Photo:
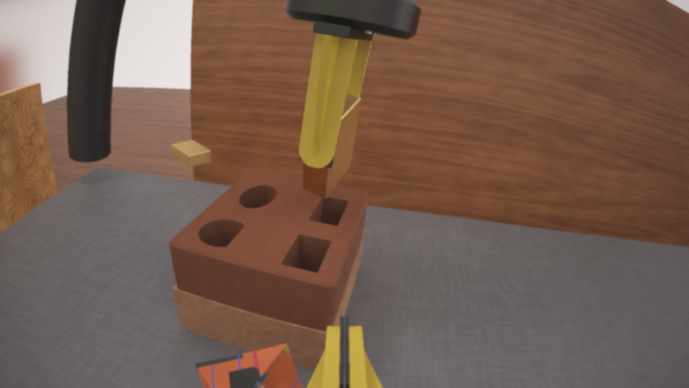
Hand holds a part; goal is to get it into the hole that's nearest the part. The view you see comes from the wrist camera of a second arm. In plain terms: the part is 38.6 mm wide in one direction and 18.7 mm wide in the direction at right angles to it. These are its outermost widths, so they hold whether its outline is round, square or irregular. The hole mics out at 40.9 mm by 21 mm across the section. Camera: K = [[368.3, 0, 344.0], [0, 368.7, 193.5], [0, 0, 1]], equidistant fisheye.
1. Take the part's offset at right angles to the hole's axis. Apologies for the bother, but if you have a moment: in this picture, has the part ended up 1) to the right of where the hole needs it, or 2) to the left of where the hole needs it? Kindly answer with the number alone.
2
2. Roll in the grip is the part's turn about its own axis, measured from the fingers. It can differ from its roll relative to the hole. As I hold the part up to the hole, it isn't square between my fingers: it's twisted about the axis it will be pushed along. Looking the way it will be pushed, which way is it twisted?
Clockwise
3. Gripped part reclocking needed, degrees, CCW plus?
+12°
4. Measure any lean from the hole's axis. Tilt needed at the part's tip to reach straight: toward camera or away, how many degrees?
Toward, 24°
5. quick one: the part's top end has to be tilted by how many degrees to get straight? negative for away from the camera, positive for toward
-24°
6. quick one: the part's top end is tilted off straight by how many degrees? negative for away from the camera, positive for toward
+24°
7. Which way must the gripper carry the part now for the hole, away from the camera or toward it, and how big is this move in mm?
Toward the camera, 9.3 mm.
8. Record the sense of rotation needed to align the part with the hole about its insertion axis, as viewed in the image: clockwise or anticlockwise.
anticlockwise
